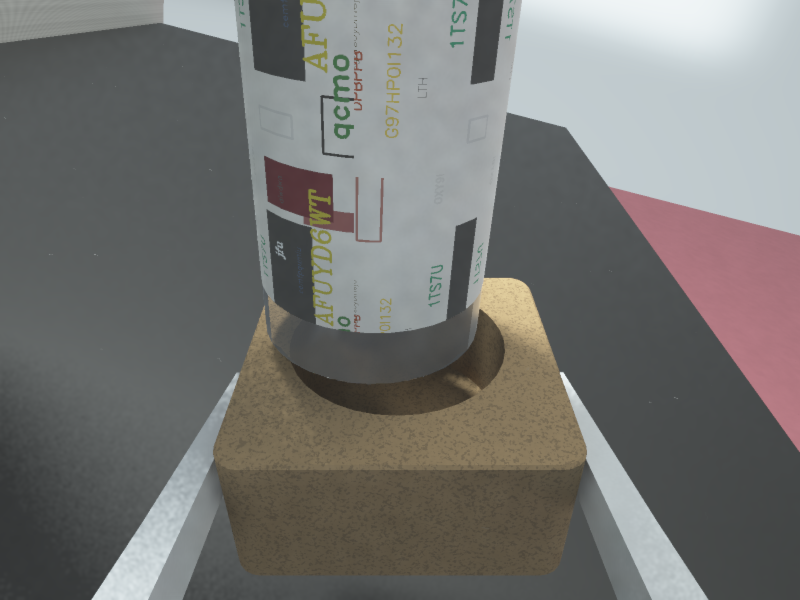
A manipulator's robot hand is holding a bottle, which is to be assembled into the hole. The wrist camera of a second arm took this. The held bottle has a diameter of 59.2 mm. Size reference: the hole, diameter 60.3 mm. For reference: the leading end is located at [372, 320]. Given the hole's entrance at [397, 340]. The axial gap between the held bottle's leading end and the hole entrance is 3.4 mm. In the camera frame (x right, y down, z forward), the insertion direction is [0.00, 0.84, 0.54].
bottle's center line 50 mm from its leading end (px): [375, 149]
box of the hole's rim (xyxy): [289, 285, 504, 414]
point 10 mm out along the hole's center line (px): [397, 310]
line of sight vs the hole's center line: 53°
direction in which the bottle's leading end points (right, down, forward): [-0.04, 0.84, 0.53]
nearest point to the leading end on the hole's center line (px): [397, 330]
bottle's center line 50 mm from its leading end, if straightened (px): [366, 149]
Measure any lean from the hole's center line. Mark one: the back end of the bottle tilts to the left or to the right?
right
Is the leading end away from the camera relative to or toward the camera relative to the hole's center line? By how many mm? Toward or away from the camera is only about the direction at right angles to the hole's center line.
away, 4.9 mm
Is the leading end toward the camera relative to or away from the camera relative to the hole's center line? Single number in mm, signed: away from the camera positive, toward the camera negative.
+4.9
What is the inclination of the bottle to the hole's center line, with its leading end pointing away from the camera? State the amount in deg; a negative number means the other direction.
0
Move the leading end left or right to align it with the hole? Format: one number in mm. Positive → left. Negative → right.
-7.0
